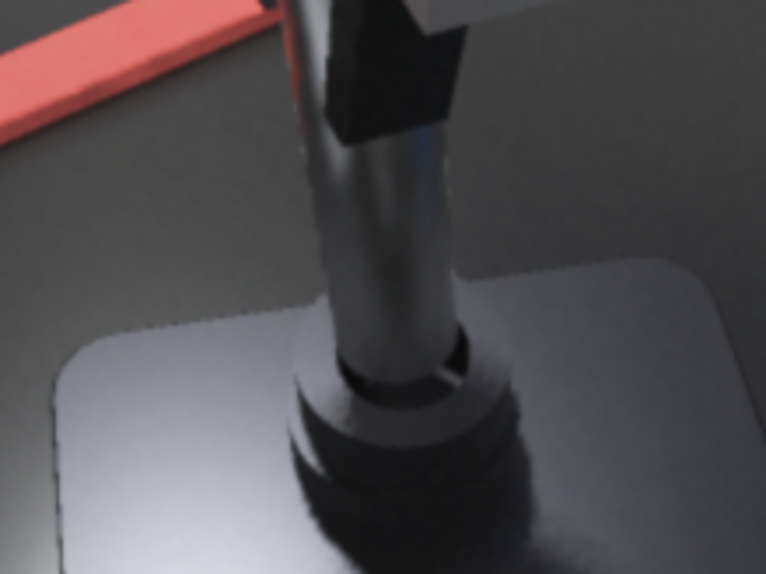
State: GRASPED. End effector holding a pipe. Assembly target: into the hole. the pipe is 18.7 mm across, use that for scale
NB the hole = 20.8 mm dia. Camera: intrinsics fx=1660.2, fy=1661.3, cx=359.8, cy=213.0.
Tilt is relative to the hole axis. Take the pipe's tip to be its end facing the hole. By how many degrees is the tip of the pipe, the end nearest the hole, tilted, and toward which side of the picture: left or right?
3° to the right
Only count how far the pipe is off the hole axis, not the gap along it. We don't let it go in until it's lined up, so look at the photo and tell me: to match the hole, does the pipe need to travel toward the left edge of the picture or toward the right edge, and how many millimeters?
Toward the right edge, 1.0 mm
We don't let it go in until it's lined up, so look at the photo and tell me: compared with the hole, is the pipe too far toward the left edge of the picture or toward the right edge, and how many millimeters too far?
Toward the left edge, 1.0 mm
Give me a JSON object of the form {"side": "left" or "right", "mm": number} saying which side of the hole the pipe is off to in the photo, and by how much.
{"side": "left", "mm": 1.0}
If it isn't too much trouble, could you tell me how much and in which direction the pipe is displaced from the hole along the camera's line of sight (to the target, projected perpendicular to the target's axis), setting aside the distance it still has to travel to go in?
1.9 mm away from the camera
